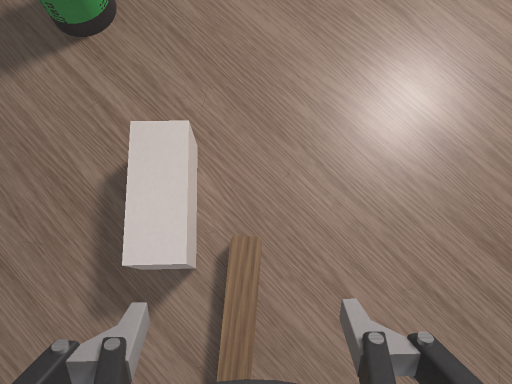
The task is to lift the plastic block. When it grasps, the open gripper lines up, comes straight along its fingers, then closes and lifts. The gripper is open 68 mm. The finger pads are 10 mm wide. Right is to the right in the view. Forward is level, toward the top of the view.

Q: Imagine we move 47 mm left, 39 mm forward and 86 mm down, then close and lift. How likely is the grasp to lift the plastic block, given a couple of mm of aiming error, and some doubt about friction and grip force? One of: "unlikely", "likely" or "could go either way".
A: likely

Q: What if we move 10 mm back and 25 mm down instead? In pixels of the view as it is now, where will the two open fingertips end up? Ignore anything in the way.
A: [161, 335] and [327, 331]

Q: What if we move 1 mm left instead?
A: [144, 313] and [336, 309]

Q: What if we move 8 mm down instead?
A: [153, 311] and [335, 308]

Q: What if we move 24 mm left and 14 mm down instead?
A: [95, 311] and [272, 307]
